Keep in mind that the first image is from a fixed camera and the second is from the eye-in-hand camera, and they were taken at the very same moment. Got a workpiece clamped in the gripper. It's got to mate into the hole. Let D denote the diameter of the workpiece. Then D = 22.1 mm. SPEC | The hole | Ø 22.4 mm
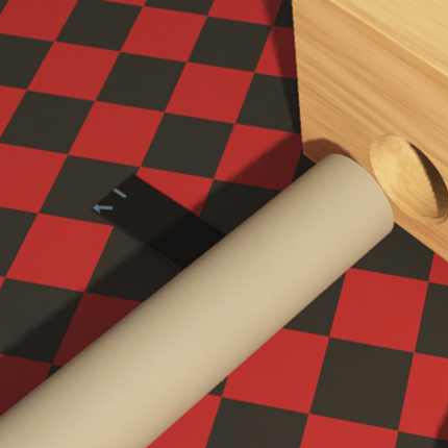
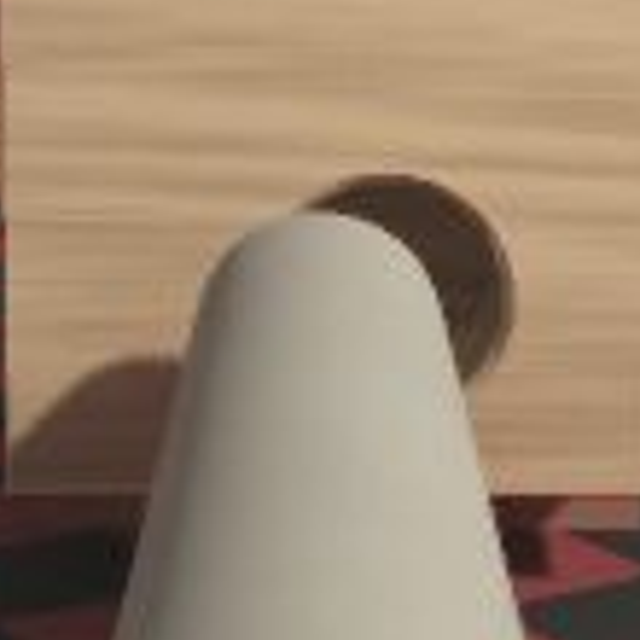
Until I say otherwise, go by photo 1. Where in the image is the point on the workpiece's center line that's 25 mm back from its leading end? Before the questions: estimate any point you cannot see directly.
[276, 262]
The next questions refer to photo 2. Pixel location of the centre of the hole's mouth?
[384, 302]
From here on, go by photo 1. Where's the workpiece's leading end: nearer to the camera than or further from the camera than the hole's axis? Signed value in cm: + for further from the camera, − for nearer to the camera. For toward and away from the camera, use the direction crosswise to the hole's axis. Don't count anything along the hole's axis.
0.3
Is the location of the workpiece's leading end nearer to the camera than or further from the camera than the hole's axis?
further
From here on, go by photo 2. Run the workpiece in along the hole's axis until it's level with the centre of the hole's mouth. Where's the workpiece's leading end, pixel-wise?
[320, 309]
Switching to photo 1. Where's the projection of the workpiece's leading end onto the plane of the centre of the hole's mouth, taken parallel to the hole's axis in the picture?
[389, 168]
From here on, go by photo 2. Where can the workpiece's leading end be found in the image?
[318, 335]
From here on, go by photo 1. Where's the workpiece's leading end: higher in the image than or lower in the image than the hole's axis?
higher
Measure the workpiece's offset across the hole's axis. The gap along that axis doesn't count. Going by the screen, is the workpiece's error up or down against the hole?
The error is up on the screen.
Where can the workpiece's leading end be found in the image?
[356, 195]
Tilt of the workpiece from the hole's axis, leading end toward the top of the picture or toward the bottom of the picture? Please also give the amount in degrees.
1 degree up
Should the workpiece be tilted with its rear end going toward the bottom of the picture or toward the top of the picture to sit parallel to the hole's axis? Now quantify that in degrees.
1 degree up
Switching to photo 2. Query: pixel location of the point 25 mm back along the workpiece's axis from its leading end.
[318, 406]
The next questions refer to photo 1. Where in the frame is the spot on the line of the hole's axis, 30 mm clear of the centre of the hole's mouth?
[315, 259]
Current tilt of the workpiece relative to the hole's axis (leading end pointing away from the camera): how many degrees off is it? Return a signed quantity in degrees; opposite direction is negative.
0
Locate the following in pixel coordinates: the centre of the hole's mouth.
[409, 180]
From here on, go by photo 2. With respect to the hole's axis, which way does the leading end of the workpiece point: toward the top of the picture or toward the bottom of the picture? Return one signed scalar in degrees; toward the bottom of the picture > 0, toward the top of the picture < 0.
0
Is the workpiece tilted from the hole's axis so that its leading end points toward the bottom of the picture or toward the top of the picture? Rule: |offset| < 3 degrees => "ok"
ok
